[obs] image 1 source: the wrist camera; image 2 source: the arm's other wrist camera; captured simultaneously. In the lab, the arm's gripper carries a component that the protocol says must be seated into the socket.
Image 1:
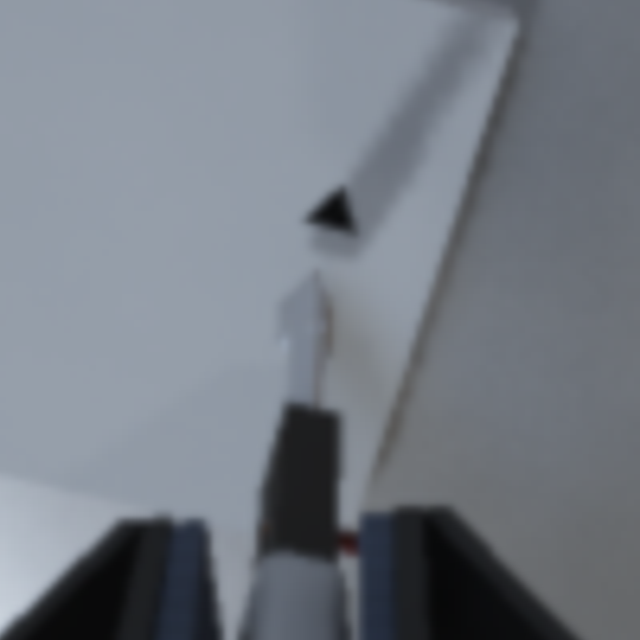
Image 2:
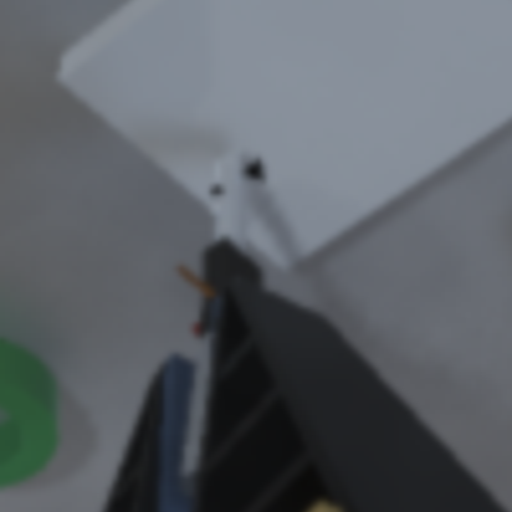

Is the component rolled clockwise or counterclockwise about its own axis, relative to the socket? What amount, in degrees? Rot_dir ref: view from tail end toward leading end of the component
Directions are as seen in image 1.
Hard to tell from this view: somewhere between 19 degrees clockwise and 11 degrees counterclockwise. A closer look or another angle would help.

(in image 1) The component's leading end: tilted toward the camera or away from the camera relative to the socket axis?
toward

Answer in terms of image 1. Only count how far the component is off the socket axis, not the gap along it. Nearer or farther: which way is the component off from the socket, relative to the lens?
Farther
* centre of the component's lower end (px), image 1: [310, 290]
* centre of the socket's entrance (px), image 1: [334, 213]
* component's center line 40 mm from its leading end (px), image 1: [291, 608]
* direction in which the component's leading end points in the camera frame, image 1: [0.01, -0.64, 0.77]
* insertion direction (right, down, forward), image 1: [0.00, -0.57, 0.82]
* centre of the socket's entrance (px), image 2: [254, 170]
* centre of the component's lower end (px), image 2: [231, 157]
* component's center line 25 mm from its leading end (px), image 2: [232, 269]
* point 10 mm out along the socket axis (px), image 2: [260, 214]
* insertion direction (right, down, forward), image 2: [-0.05, -0.60, 0.80]
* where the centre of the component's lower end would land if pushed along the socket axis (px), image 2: [229, 146]
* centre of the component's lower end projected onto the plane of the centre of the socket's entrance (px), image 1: [311, 278]

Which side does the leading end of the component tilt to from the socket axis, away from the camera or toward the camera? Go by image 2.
away
